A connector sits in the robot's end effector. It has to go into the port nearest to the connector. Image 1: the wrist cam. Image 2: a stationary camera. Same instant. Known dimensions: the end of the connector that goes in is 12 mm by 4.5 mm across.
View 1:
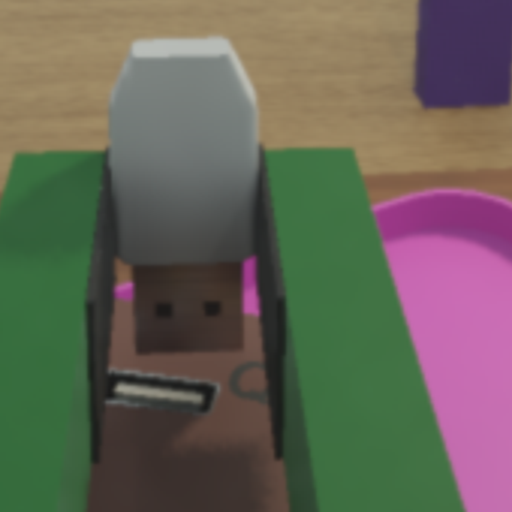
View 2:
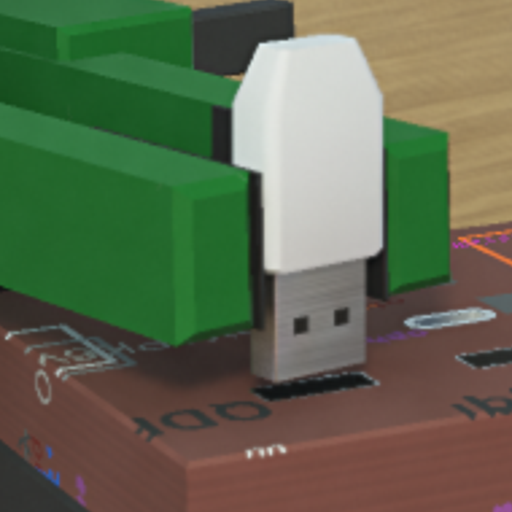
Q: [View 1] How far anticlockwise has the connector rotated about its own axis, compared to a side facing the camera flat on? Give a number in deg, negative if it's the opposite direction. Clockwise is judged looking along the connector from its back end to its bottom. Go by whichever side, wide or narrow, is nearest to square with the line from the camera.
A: -1
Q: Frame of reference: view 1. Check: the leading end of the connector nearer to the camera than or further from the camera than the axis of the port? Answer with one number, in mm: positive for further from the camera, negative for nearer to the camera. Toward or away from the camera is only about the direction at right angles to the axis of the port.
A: 4
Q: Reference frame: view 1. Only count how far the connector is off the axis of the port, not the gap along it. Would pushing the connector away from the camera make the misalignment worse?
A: Yes
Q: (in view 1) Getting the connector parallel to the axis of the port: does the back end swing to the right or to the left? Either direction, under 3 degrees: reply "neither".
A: neither
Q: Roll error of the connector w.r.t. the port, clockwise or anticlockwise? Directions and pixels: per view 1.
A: Anticlockwise
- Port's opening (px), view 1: (156, 391)
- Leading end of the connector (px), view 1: (189, 342)
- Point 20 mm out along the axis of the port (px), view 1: (154, 228)
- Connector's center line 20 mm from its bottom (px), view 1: (184, 179)
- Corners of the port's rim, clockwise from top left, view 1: (108, 370), (218, 384), (208, 413), (94, 398)
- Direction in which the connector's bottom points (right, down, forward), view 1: [0.02, 0.95, 0.31]
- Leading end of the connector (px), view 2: (308, 369)
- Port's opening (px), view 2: (314, 387)
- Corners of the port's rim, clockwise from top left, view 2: (250, 389), (358, 372), (378, 384), (269, 402)
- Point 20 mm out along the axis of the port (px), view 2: (310, 204)
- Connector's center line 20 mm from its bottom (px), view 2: (308, 183)
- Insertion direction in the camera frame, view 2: [0.00, 0.99, 0.15]
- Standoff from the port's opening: 4 mm
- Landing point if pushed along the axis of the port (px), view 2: (309, 401)
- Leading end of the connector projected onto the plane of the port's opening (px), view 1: (189, 369)
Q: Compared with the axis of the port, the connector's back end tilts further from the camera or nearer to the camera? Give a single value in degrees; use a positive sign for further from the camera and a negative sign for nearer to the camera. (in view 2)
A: 0
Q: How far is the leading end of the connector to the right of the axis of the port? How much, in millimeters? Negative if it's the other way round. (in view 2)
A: -1
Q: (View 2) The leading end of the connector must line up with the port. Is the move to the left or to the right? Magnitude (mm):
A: Right, 1 mm
